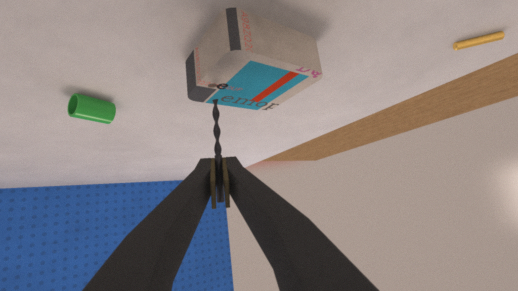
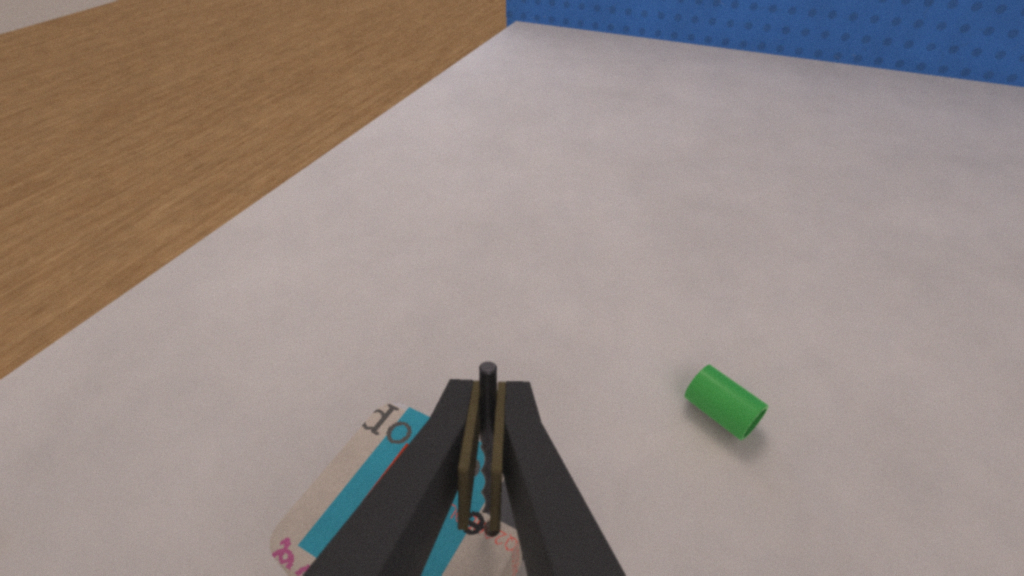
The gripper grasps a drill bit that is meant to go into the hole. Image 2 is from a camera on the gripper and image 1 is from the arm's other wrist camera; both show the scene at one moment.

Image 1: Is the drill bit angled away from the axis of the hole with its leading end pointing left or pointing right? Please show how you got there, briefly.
Leading end at (215, 99)
50 mm back along its center line: (220, 189)
If it were straight, that would be at (223, 188)
The difference has a component of 3.4 px left
At about 1.91 px/mm, that's 3.4 / 1.91 = 1.8 mm
Its back end leans asin(1.8 / 50) = 2° that way, so its leading end points right
Answer: Right

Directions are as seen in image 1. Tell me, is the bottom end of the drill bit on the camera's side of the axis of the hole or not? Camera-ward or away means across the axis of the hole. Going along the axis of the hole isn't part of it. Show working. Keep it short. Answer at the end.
Image 1: leading end at (215, 99), hole at (212, 85)
Image 2: leading end at (488, 508), hole at (492, 527)
Let g be the gap along the axis, d the offset away from image 1's camera, and s the offset to the right in image 1
s ≈ 0.9 mm
In image 1 it looks 7.8 mm out along the axis: 0.89 g + 0.46 d = 7.8
In image 2 it looks 5.0 mm out along the axis: 0.39 g + 0.91 d + 0.11 s = 5.0
Solving: g = 7.7 mm, d = 2.1 mm
Answer: No

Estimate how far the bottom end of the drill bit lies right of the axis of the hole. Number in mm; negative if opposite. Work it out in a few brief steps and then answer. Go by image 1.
Leading end at (215, 99), hole at (212, 85)
Gap along the axis ≈ 7.6 mm
Pushed straight in, it lands at (214, 87)
Its miss has a component of 1.6 px right
Scale that way ≈ 1.78 px/mm
Offset = 1.6 / 1.78 = 0.9 mm
Answer: +0.9

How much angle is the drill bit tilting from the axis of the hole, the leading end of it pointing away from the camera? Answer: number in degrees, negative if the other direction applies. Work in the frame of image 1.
-6

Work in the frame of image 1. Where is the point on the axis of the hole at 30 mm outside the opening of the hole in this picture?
(216, 136)

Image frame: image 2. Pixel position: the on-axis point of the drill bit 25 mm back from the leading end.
(488, 455)

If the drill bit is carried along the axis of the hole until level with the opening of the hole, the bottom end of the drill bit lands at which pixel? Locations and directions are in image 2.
(489, 520)

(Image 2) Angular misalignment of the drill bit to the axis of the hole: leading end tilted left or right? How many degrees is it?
3° left
